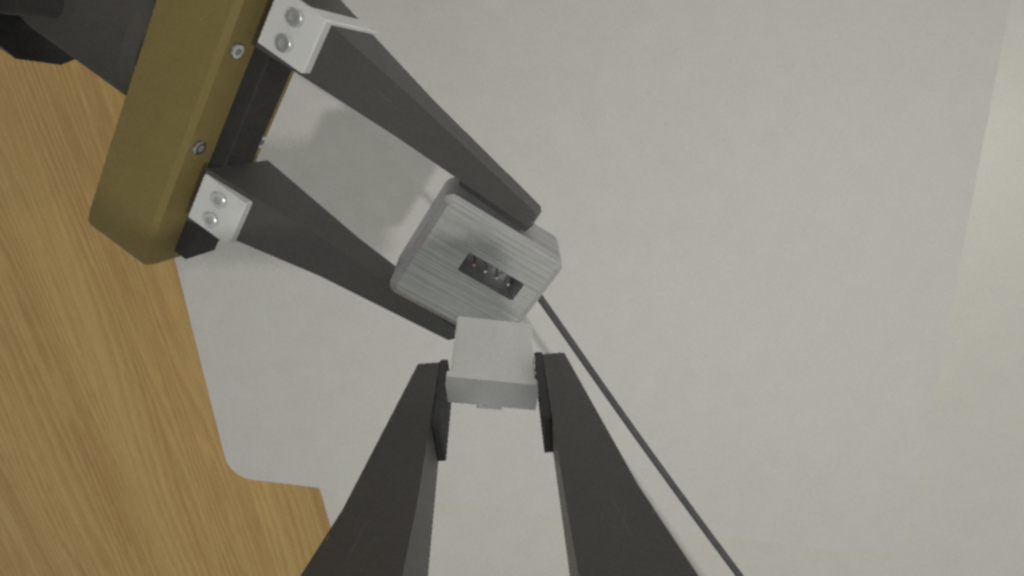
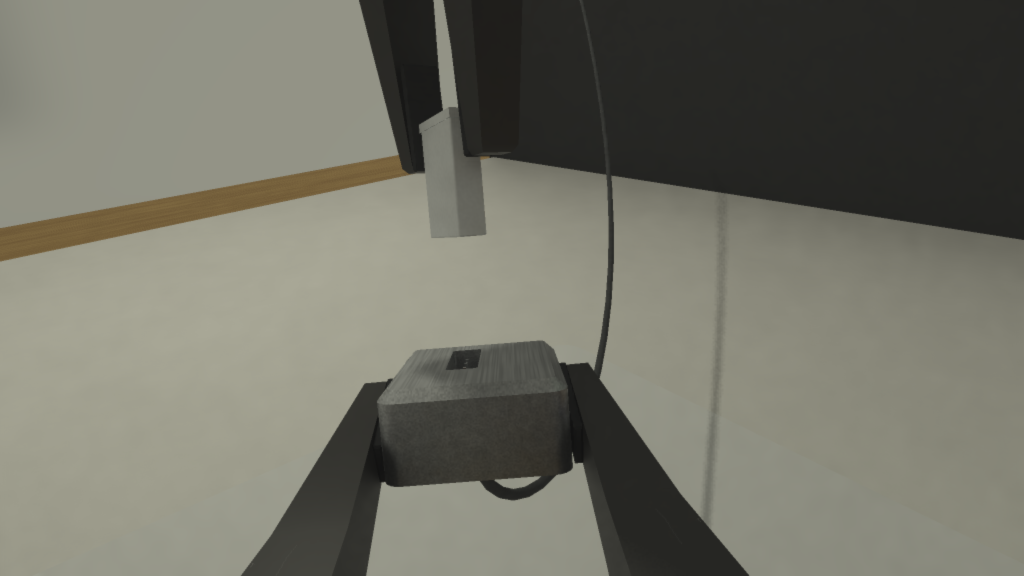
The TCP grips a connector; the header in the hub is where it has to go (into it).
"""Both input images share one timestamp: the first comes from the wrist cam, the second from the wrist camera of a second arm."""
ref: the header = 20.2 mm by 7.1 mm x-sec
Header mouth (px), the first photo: [491, 277]
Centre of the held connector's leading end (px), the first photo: [493, 330]
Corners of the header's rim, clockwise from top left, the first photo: [469, 252], [524, 284], [512, 301], [457, 269]
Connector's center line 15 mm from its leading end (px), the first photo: [492, 362]
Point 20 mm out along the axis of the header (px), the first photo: [489, 309]
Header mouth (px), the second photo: [464, 358]
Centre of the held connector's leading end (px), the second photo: [457, 236]
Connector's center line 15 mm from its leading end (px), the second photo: [451, 171]
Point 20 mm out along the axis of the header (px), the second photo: [457, 274]
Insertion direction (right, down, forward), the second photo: [0.08, 0.99, 0.10]
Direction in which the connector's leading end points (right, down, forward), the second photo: [0.08, 0.99, 0.10]
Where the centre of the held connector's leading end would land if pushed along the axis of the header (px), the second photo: [467, 357]
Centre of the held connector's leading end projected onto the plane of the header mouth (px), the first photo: [494, 281]
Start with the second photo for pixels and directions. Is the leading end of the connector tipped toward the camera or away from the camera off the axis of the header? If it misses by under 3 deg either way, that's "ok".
ok
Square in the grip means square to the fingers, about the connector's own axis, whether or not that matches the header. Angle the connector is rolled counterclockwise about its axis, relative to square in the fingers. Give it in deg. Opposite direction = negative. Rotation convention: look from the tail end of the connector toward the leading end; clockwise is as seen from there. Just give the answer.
-11.4
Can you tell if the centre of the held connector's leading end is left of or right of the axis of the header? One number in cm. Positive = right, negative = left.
0.08
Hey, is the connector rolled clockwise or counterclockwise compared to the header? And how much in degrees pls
25.8 deg counterclockwise
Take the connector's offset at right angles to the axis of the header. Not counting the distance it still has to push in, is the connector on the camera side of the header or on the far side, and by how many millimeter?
On the far side, 1.6 mm.
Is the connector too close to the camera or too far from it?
Too far
